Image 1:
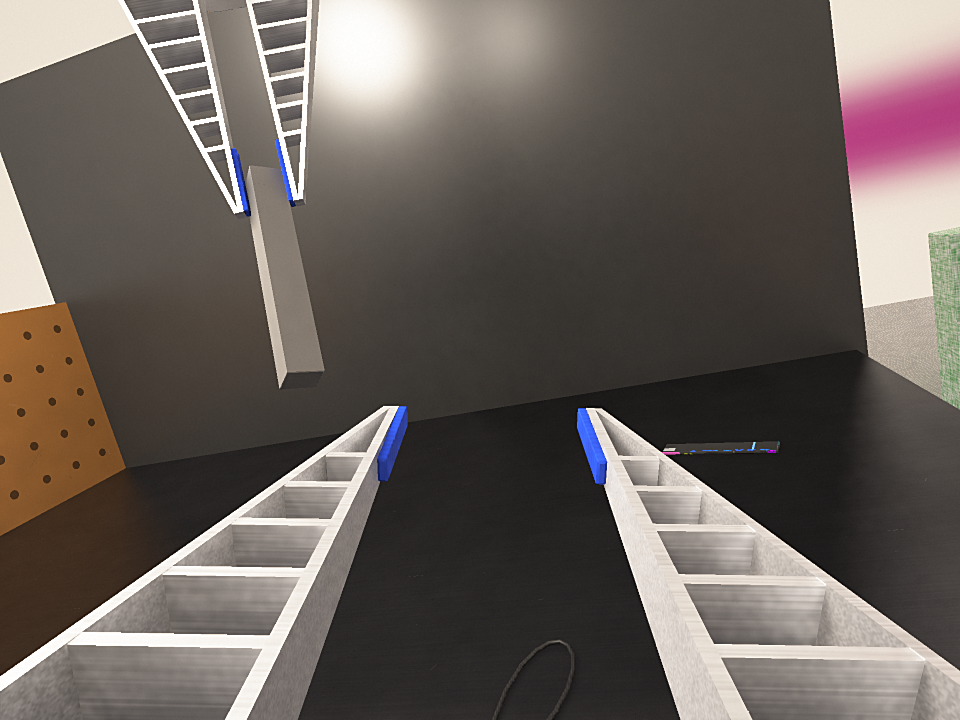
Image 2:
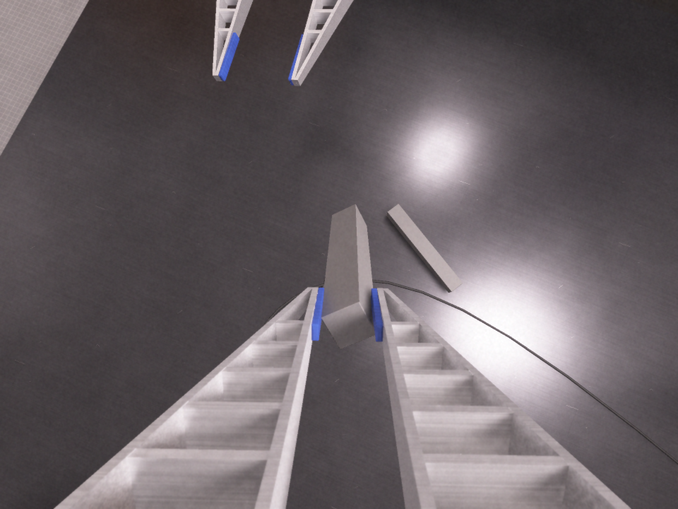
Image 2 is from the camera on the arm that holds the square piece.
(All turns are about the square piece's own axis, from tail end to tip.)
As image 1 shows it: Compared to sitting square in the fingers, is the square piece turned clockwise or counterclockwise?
Clockwise
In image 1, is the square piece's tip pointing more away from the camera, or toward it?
Toward
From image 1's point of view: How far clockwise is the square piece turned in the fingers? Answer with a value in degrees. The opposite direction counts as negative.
27
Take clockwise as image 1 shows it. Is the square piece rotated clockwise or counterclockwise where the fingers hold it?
Clockwise
